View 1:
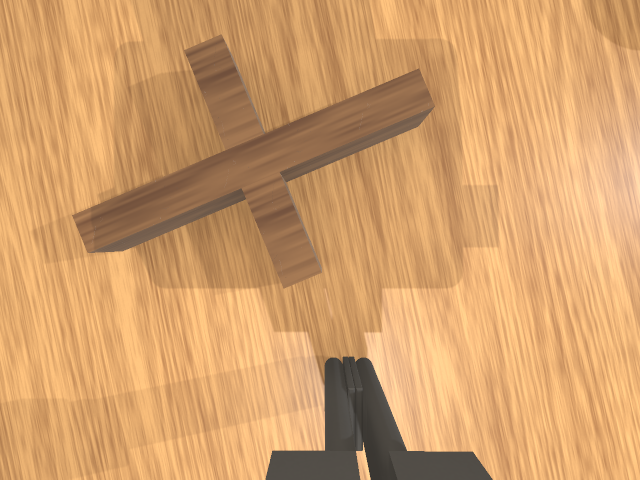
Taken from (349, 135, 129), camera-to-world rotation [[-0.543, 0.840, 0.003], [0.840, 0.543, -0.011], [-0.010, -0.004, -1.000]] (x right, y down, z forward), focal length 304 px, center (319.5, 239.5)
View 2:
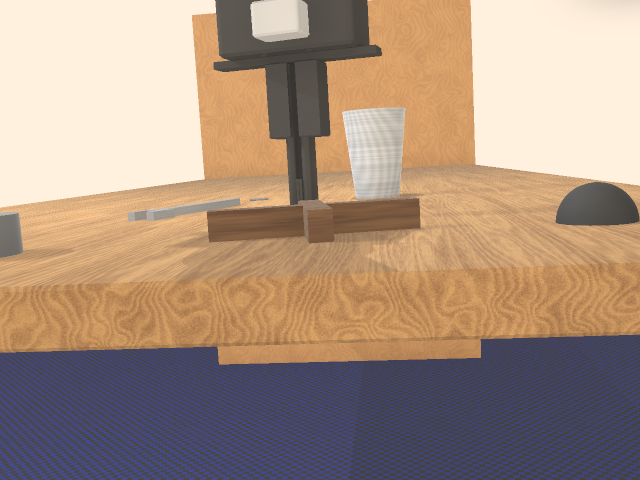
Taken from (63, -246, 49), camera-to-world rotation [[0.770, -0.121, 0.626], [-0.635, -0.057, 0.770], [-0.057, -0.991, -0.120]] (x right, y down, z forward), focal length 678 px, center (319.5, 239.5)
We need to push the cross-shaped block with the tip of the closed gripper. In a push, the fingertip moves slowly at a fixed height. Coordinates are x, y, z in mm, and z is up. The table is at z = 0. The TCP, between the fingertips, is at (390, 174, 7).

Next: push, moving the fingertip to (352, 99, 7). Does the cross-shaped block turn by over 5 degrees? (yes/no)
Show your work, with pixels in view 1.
The push goes from (348, 380) to (244, 200).
In view 1, it goes mostly up.
The center of mass is at (258, 167).
The push's line passes left of the center of mass.
Pushing up, left of the center of mass, turns it clockwise.
Answer: yes
